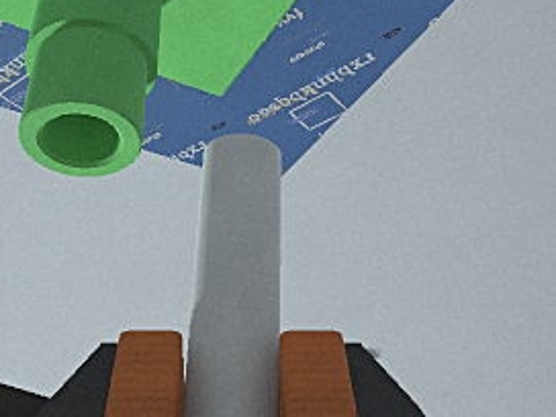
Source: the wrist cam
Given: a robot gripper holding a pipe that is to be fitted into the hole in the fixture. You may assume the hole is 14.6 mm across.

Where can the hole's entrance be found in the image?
x=80, y=142
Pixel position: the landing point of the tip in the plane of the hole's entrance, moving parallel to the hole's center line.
x=240, y=105
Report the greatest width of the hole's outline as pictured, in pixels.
79
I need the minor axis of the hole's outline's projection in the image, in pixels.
48
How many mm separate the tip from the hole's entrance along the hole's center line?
11 mm
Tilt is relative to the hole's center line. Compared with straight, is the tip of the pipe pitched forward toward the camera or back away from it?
The tip is pitched forward toward the camera.
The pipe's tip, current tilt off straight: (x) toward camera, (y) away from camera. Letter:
x
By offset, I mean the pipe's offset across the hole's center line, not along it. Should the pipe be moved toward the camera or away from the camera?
away from the camera
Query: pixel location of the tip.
x=242, y=155
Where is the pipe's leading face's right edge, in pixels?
x=280, y=159
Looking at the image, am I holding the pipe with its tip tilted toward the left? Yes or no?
No
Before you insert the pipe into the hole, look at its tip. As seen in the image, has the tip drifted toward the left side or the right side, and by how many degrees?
The right side, 3 degrees
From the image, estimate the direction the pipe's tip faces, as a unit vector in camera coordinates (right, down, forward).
[0.05, -0.80, 0.59]
